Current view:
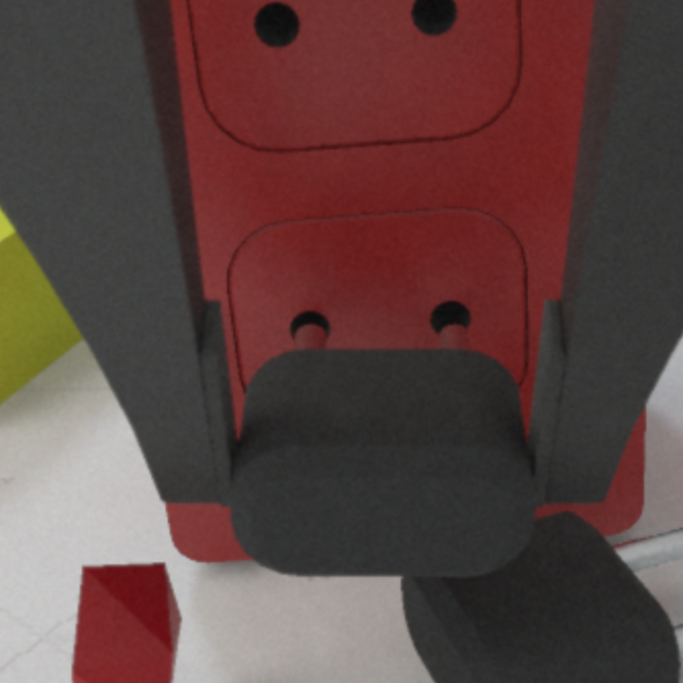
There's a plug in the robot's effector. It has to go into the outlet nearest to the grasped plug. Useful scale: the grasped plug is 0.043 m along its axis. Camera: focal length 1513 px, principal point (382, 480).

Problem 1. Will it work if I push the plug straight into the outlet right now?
Not yet. Roll the plug 4 deg counterclockwise, as seen from its rear end. Then slide it straight in.
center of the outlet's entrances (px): (380, 324)
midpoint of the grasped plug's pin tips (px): (382, 337)
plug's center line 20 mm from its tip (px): (382, 415)
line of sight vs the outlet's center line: 27 deg
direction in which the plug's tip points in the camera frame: [0.00, -0.55, 0.83]
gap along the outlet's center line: 3.7 mm
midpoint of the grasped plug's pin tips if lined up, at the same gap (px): (380, 336)
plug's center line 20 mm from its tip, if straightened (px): (385, 413)
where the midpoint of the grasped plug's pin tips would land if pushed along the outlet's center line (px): (382, 324)
